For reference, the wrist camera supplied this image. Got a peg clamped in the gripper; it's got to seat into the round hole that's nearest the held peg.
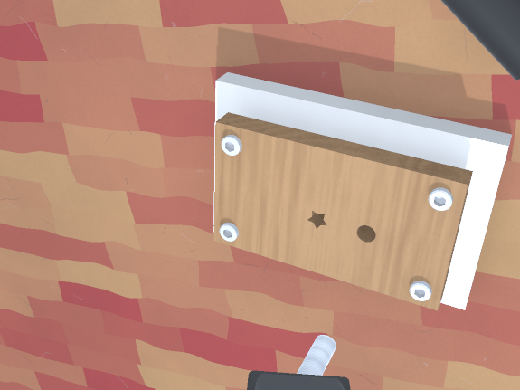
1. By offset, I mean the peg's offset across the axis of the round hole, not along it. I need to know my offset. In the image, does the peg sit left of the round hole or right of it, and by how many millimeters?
Right of it, 4.2 mm
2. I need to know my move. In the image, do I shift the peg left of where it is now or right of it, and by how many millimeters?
Left of it, 4.2 mm
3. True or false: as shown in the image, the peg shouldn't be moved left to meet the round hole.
False
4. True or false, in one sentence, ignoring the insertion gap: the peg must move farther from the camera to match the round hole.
False, it must not move farther from the camera.
